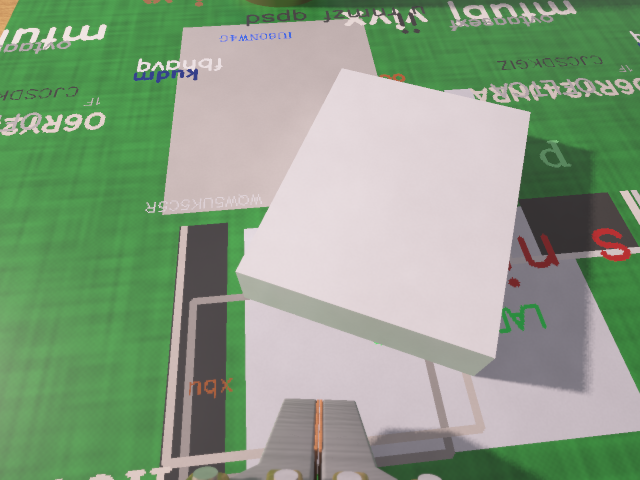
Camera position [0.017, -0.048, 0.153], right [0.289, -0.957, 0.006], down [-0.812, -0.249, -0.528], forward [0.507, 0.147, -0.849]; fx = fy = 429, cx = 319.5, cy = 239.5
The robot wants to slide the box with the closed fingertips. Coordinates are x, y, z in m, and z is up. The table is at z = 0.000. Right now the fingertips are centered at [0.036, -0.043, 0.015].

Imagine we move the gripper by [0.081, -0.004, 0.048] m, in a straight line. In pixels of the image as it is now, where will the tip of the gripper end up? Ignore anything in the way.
[413, 124]

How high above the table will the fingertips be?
0.063 m

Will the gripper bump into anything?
No

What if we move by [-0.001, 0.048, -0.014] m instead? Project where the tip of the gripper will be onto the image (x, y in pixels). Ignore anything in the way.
[182, 393]
